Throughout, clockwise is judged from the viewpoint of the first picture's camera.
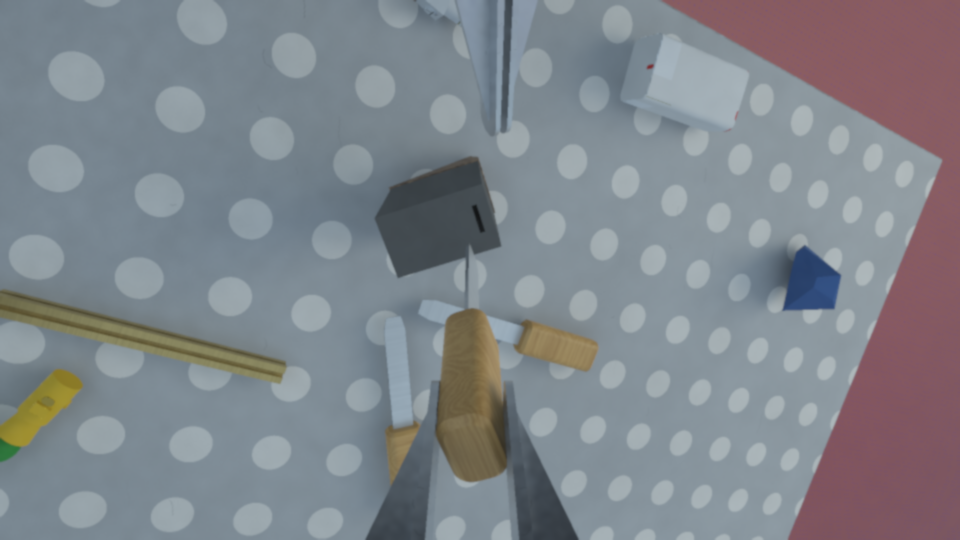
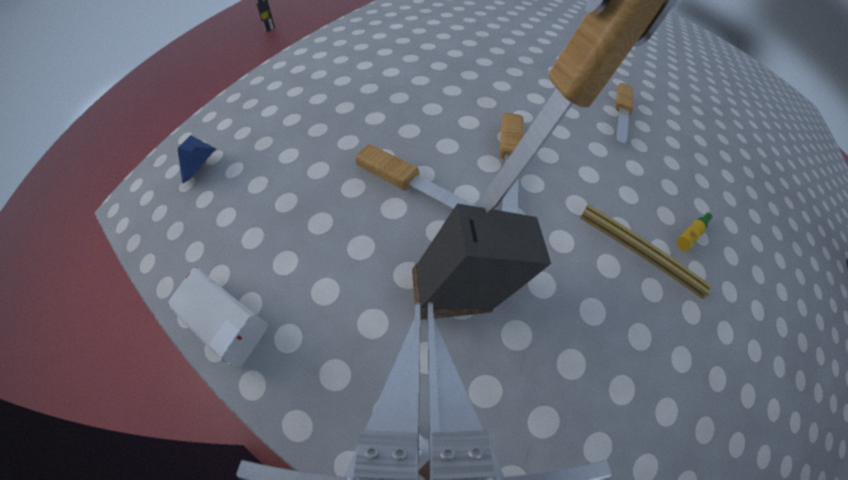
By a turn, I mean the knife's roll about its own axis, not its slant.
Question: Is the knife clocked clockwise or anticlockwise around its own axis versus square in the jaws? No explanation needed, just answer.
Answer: Anticlockwise
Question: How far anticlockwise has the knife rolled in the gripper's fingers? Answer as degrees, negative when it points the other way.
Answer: +19
